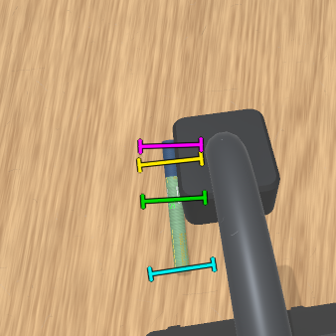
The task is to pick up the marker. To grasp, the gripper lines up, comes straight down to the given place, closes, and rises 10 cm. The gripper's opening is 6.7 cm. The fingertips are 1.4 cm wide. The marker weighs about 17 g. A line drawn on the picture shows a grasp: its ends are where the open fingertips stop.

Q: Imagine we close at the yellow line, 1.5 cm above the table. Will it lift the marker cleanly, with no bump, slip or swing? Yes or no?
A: No
